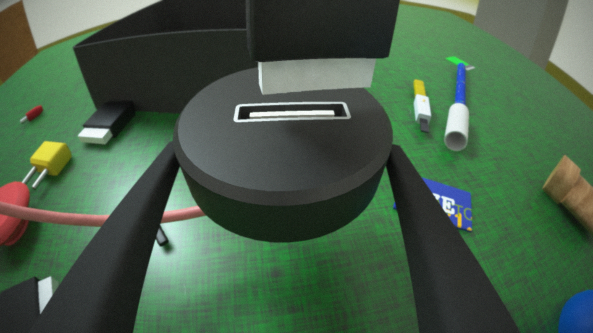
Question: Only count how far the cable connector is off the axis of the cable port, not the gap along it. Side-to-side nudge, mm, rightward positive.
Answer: -6.6 mm

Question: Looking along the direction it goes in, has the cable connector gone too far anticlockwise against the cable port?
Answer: Yes

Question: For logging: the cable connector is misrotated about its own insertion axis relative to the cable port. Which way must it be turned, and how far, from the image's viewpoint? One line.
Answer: clockwise 10.2 degrees

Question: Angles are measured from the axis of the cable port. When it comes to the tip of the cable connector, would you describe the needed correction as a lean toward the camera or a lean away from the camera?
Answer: Away

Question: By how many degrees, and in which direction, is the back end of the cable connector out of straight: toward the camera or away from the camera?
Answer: 1.6°, away from the camera

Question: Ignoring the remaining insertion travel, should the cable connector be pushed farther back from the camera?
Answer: No.

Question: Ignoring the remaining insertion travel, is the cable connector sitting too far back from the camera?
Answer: Yes.

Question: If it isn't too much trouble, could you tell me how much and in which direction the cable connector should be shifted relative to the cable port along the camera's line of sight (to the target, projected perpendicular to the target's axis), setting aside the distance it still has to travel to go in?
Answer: 1.6 mm toward the camera
